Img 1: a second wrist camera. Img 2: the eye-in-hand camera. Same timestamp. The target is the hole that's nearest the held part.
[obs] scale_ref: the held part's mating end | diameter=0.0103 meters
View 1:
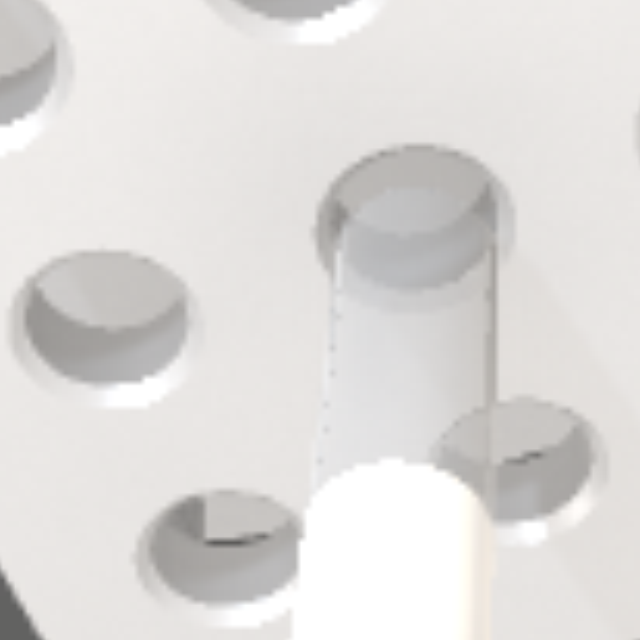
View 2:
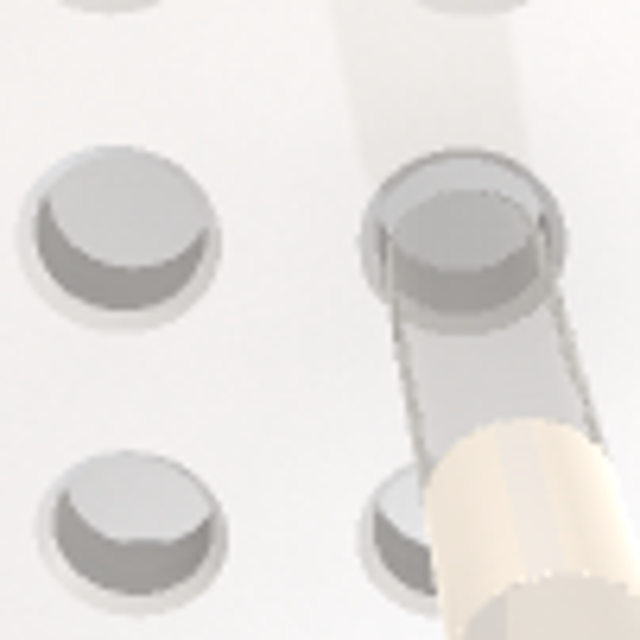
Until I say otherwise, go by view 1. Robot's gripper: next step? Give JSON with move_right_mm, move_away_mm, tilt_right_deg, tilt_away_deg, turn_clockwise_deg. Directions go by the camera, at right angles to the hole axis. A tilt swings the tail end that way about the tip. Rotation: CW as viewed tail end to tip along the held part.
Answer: {"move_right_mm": 0.0, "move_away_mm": 0.0, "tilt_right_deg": 6, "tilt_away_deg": 1, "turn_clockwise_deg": 0}
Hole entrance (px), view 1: (415, 231)
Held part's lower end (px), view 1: (418, 248)
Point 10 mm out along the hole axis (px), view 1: (425, 324)
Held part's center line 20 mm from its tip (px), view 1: (404, 444)
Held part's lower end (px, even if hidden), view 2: (463, 256)
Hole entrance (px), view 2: (463, 244)
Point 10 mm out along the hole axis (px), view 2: (466, 314)
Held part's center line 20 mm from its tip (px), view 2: (502, 422)
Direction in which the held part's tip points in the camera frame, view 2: [-0.11, -0.59, 0.80]
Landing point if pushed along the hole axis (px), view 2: (462, 243)
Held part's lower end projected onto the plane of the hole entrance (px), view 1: (416, 231)
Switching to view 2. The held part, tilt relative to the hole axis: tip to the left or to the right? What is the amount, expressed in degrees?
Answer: 4.8 degrees left
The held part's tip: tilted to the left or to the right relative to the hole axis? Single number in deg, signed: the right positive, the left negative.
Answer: -4.8
